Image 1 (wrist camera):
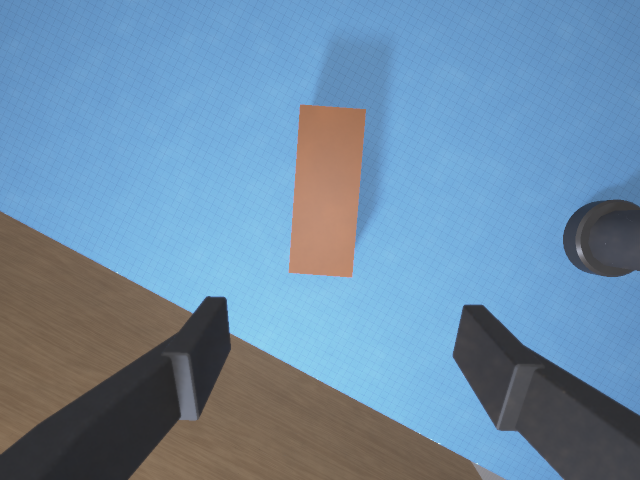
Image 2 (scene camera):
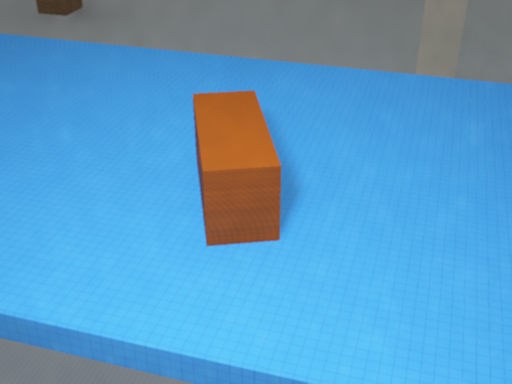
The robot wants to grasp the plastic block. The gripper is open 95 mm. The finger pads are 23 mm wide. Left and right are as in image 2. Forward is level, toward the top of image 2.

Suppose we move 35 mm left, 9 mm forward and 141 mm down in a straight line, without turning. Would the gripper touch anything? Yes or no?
No
